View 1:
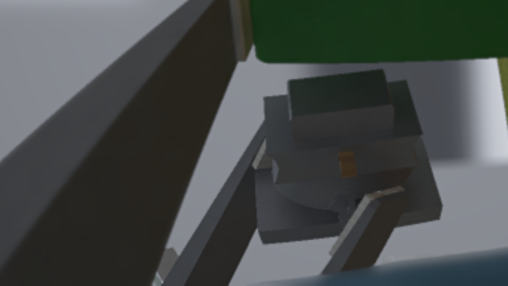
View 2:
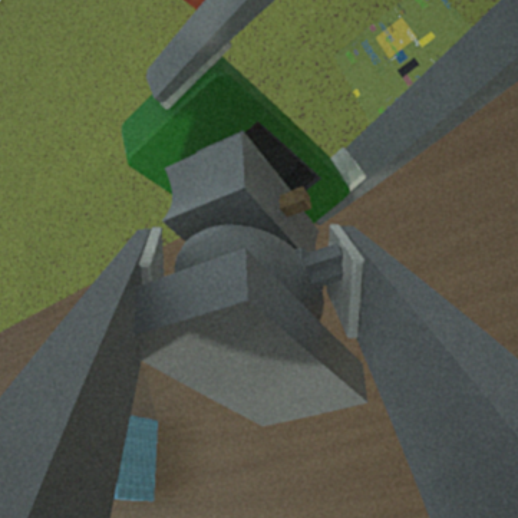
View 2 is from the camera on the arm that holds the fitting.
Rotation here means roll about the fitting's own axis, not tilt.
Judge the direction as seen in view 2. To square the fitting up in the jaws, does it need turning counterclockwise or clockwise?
Clockwise
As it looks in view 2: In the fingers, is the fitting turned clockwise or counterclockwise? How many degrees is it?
31° counterclockwise
